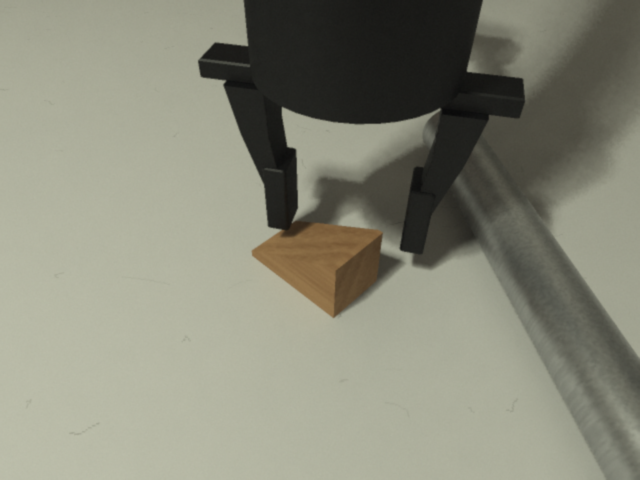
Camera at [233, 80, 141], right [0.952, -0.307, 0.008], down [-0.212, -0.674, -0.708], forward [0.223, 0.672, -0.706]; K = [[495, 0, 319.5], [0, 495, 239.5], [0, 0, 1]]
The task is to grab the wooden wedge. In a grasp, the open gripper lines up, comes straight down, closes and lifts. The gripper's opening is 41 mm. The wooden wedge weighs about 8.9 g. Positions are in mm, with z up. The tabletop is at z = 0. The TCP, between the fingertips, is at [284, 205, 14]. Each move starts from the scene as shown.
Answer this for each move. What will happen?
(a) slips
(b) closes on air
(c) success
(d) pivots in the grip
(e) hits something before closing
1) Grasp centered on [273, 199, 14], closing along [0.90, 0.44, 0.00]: c
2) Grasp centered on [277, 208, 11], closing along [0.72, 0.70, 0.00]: e
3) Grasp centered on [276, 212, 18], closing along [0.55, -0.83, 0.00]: e
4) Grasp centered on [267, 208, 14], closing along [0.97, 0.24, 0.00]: a
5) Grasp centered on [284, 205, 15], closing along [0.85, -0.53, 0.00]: a
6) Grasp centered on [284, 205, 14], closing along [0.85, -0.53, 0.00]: a
